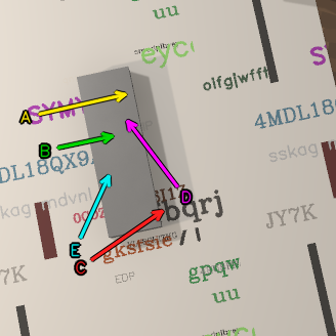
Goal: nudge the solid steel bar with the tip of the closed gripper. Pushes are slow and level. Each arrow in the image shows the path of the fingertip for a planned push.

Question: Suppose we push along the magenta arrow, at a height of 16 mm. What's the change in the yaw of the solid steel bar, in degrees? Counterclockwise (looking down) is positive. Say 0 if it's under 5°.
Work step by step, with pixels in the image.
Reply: The push goes from (177, 186) to (127, 121).
In the image, it goes mostly up.
The center of mass is at (119, 152).
The push's line passes right of the center of mass.
Pushing up, right of the center of mass, turns it counterclockwise.
Answer: 9
